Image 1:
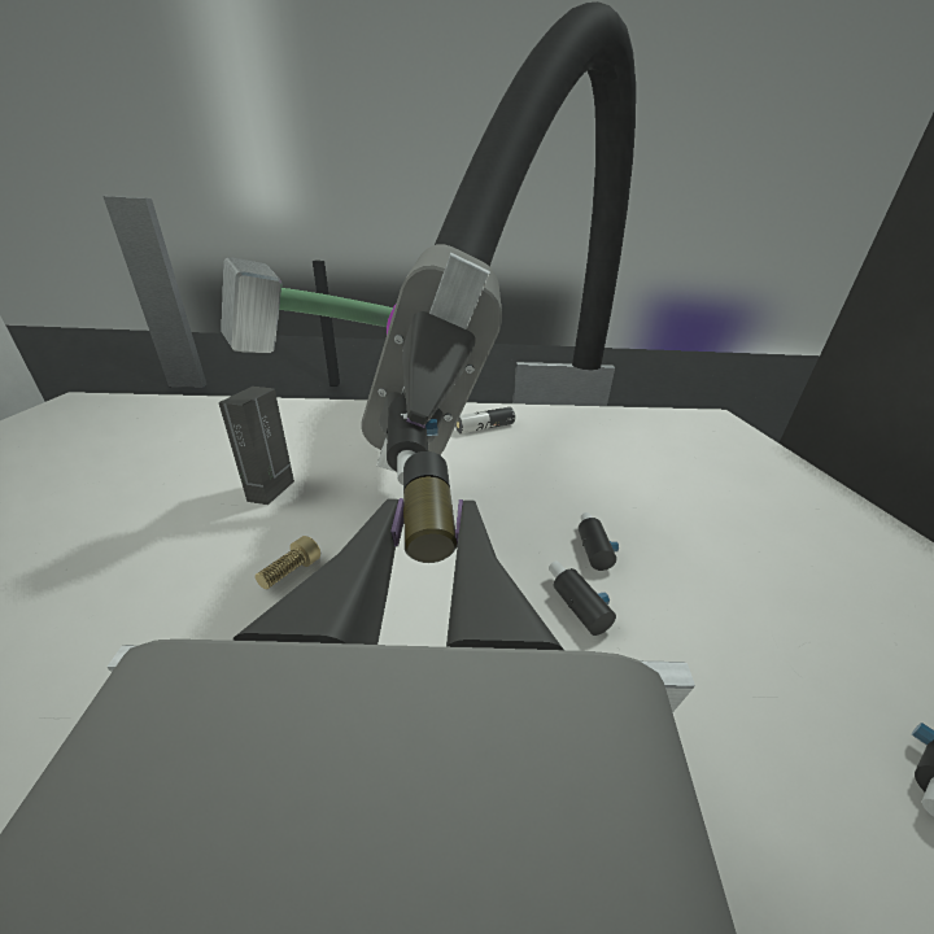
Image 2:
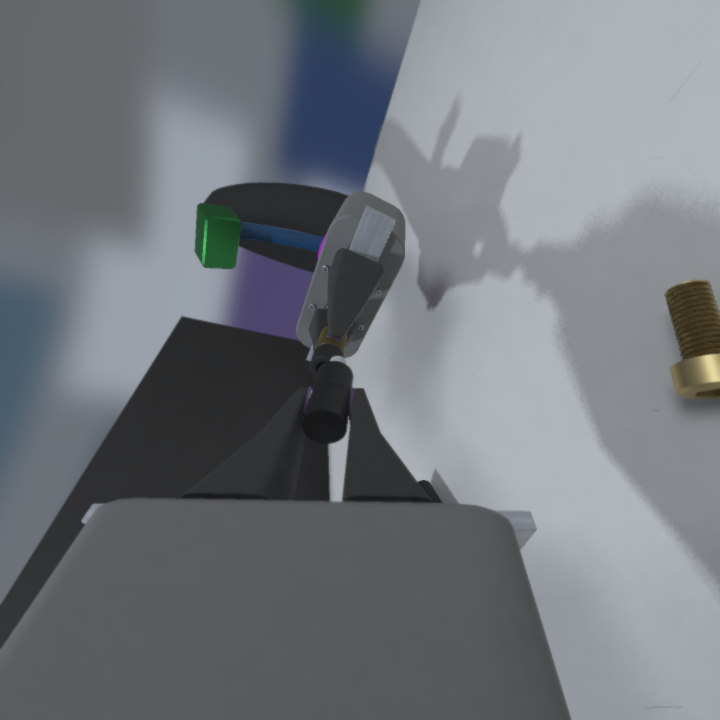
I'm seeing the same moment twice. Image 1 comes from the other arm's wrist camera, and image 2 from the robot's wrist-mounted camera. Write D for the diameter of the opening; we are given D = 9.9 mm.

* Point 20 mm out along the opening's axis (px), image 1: (423, 438)
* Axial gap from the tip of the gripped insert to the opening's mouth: 0.2 mm
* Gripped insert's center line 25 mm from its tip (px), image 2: (332, 390)
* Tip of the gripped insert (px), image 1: (408, 478)
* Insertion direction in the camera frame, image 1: [0.14, 0.66, -0.74]
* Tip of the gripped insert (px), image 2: (338, 362)

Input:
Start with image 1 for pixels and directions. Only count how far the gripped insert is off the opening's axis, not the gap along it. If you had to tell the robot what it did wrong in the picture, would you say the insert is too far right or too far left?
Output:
I'd say it's too far left.

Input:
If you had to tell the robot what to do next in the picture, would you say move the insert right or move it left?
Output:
I'd say move it right.
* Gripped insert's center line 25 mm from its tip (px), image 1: (407, 441)
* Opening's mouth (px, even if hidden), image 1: (425, 467)
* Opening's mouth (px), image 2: (324, 370)
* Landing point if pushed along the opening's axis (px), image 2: (338, 362)
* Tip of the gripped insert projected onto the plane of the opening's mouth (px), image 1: (408, 478)

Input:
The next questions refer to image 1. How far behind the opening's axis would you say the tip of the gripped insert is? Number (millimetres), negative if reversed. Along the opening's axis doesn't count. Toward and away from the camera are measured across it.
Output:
5.5
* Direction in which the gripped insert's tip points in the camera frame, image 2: [0.02, -0.53, 0.85]
